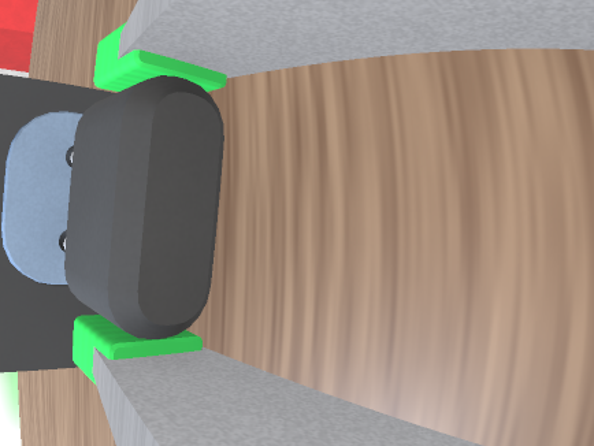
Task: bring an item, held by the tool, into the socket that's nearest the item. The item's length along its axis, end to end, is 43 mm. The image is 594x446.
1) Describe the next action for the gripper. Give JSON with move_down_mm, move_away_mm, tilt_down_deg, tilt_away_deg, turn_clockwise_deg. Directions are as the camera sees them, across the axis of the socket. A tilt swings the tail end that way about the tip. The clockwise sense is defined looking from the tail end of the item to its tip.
{"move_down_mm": -0.3, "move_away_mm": -0.1, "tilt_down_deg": 0, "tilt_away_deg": 0, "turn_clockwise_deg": 0}

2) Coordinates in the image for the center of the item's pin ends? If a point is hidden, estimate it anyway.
[75, 200]

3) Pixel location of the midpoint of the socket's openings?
[73, 199]

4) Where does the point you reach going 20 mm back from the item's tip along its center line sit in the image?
[111, 203]

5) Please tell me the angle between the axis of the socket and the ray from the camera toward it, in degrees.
19

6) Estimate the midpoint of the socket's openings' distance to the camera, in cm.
9.8 cm

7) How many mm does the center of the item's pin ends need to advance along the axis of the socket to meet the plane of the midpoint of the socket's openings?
1.2 mm

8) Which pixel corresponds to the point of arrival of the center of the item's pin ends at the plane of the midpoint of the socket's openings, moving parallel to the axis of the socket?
[73, 200]
